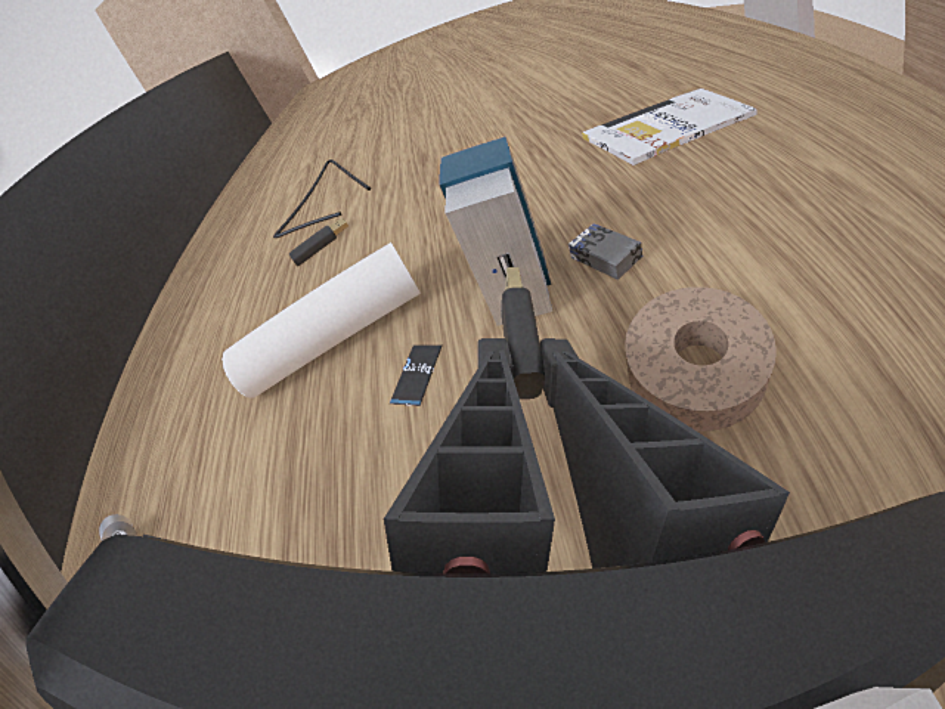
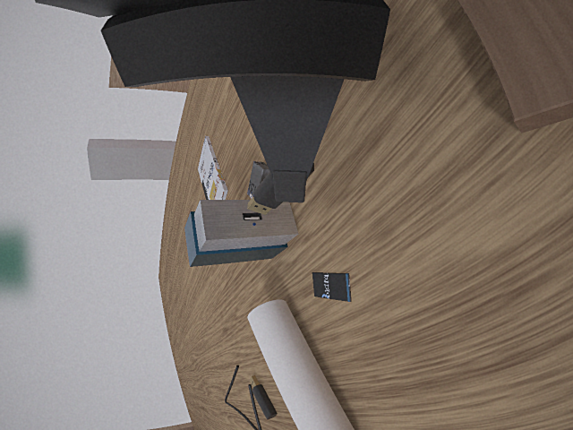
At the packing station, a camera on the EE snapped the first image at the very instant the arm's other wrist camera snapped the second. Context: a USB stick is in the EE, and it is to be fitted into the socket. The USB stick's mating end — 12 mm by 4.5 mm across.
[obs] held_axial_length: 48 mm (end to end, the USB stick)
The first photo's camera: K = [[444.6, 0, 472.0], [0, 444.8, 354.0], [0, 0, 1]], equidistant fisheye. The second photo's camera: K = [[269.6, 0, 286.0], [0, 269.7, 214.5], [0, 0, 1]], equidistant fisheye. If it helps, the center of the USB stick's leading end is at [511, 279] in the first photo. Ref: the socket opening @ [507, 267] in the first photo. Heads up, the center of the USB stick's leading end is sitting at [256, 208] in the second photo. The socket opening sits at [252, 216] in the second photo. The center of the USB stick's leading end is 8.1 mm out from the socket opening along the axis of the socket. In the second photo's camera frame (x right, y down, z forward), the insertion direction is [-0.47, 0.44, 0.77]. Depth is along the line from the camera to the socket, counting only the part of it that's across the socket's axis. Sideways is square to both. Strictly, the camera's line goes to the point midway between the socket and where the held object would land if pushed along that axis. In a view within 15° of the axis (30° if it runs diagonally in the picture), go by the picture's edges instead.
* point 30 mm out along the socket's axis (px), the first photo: [515, 321]
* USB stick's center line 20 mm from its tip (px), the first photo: [517, 318]
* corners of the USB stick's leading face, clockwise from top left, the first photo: [506, 267], [518, 267], [516, 290], [504, 291]
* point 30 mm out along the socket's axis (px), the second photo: [273, 191]
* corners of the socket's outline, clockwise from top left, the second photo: [242, 213], [260, 212], [262, 219], [243, 220]
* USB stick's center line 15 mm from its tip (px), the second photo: [268, 196]
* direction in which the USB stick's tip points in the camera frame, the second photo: [-0.50, 0.44, 0.75]
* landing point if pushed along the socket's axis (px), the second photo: [251, 214]
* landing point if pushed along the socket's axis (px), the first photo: [509, 266]
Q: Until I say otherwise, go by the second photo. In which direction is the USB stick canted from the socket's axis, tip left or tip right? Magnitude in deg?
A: 2° left
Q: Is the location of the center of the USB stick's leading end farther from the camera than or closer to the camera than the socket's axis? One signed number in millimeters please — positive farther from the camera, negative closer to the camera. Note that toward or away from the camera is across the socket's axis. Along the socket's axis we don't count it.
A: 0.6
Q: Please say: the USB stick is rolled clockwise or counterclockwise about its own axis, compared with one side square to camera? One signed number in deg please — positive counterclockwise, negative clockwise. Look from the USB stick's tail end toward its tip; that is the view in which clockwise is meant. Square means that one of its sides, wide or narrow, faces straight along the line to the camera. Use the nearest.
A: 30
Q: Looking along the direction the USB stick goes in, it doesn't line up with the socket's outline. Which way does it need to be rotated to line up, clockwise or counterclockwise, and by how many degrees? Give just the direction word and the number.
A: counterclockwise 20
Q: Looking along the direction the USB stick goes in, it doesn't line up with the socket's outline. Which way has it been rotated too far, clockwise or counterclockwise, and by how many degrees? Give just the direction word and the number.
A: clockwise 20
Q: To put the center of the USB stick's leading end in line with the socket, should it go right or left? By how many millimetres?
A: 0.9 mm right
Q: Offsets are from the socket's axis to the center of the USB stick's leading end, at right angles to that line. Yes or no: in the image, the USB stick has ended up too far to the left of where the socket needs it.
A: Yes
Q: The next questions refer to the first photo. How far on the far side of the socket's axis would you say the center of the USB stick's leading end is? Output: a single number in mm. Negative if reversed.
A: -0.4
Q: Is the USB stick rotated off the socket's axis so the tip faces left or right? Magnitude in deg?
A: 0°
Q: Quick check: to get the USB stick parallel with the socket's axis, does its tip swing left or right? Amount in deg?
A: 0°
